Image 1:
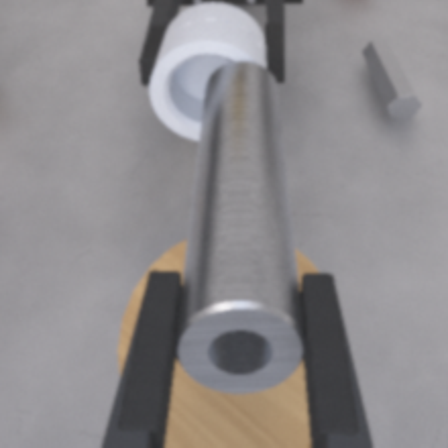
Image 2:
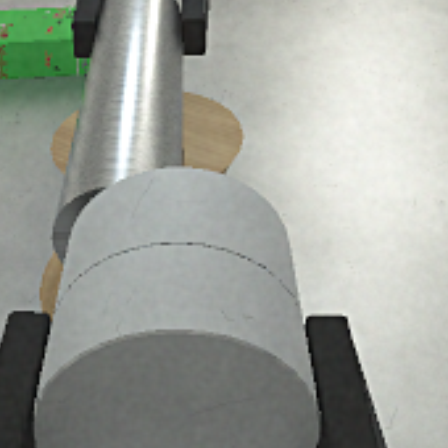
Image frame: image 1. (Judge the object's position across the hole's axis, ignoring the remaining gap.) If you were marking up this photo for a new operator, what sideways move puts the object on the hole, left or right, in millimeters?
Left, 12.9 mm
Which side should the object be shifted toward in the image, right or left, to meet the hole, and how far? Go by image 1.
Left, 12.9 mm
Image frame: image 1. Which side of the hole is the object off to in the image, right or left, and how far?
Right, 12.9 mm
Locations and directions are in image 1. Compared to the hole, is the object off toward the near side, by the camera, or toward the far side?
Toward the near side, 3.4 mm.
